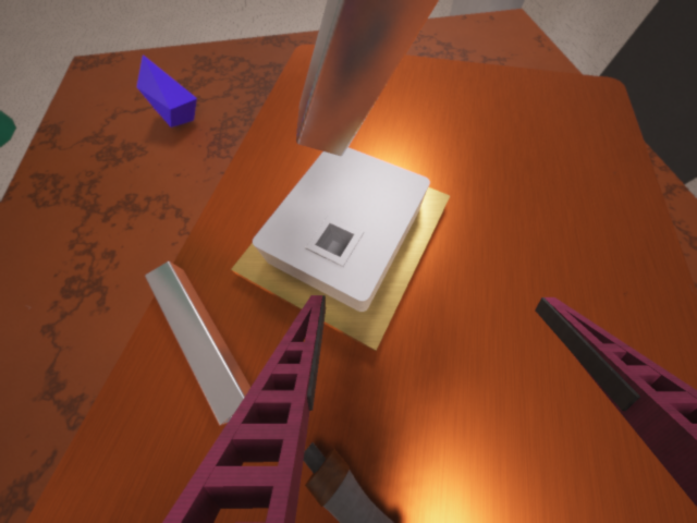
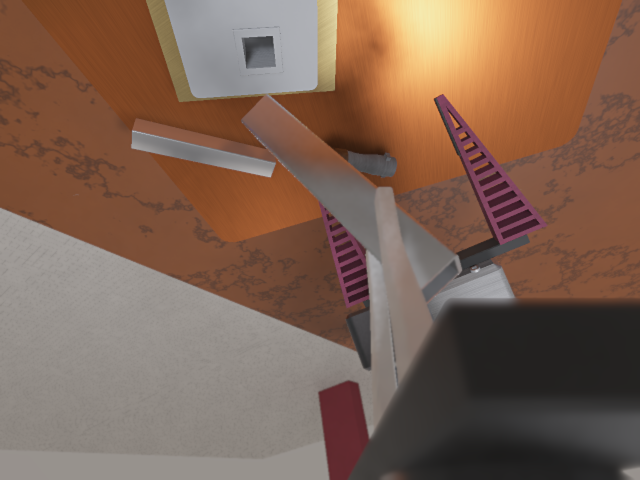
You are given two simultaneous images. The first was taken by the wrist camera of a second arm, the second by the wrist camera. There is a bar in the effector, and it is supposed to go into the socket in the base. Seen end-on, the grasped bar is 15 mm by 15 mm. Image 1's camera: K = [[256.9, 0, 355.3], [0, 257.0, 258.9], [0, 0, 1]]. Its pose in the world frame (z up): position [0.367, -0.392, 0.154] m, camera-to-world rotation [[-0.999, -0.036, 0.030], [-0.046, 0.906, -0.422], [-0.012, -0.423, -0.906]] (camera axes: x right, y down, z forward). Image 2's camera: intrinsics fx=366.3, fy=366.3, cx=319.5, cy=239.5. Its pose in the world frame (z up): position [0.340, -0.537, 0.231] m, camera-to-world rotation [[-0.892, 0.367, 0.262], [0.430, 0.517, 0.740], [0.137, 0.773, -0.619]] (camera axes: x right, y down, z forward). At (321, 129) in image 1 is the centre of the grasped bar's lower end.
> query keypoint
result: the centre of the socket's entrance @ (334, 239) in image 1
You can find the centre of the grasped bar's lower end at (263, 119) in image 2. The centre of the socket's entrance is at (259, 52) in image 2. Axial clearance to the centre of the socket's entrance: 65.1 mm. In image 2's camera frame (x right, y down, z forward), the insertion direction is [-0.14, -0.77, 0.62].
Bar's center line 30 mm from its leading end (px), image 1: (361, 34)
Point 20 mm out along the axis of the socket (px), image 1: (331, 218)
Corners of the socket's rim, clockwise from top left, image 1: (329, 222), (354, 234), (340, 257), (314, 244)
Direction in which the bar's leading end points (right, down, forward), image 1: [-0.40, 0.20, 0.90]
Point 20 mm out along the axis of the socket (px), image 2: (260, 71)
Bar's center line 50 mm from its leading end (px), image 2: (337, 187)
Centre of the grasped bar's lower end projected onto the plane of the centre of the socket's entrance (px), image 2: (258, 47)
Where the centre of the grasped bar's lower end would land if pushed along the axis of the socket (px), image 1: (337, 235)
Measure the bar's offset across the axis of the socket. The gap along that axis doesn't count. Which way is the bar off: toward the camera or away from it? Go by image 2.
Toward the camera, 3 mm.
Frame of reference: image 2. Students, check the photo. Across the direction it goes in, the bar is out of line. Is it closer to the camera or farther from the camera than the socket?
Closer
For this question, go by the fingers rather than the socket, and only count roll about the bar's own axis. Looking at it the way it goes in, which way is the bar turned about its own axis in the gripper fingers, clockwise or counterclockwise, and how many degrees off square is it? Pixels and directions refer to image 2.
29° counterclockwise
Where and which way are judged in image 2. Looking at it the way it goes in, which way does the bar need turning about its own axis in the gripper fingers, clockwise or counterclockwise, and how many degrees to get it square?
29° clockwise
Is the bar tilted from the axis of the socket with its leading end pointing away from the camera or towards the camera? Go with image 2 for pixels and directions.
Away
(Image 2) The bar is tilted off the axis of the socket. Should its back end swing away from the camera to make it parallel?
Yes
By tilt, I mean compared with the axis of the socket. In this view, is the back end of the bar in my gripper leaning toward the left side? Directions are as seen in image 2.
No
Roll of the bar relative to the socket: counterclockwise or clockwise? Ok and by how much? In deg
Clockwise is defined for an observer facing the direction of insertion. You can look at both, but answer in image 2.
Counterclockwise, 29°
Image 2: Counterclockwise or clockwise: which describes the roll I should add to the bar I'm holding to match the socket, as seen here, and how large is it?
Clockwise, 29°.
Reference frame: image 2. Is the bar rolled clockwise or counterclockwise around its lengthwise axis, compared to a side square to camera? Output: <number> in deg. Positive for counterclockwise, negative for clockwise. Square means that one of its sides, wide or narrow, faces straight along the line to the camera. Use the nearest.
-5
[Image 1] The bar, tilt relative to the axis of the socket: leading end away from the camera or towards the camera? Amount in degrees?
Away, 16°
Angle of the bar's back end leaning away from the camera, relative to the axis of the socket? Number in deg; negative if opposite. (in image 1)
-16
